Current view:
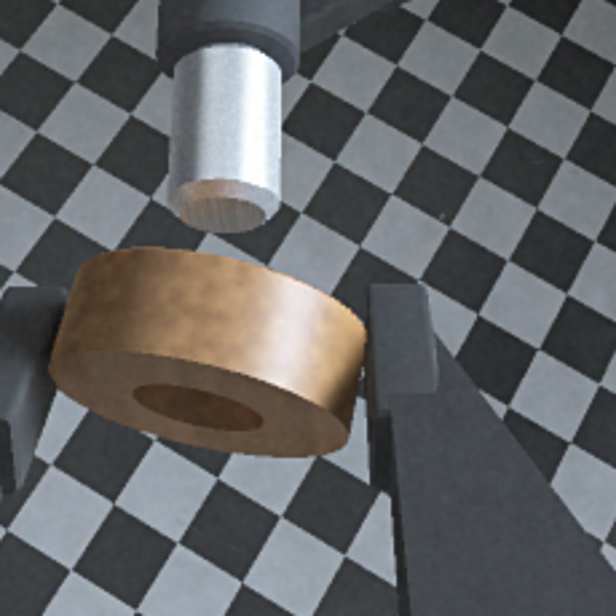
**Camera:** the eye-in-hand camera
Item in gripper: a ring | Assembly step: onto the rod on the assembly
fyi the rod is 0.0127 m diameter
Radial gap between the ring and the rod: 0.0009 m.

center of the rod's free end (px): (223, 215)
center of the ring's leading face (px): (222, 311)
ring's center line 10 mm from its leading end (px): (200, 397)
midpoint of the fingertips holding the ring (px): (216, 318)
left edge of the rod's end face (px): (180, 214)
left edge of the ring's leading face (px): (77, 279)
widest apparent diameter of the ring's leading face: 298 px
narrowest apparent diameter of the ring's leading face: 99 px
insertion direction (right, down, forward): [-0.01, -0.89, 0.45]
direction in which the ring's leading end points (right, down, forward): [0.19, -0.88, 0.44]
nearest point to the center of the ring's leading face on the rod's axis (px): (220, 302)
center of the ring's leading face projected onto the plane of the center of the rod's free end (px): (224, 225)
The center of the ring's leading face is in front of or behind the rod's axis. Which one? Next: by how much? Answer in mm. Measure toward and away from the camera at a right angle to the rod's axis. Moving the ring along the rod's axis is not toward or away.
3 mm behind
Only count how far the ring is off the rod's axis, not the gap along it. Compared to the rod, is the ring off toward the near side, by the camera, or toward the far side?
Toward the far side, 3 mm.
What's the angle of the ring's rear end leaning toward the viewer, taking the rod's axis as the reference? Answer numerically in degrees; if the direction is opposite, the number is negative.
-1
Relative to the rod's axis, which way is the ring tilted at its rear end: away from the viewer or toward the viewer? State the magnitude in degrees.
1° away
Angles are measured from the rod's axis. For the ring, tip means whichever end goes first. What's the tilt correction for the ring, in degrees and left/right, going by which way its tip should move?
11° left
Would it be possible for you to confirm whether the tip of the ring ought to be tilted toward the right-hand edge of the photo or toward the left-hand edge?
It ought to be tilted toward the left-hand edge.
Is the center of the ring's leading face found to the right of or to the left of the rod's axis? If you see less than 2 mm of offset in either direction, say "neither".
neither
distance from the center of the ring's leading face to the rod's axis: 3 mm
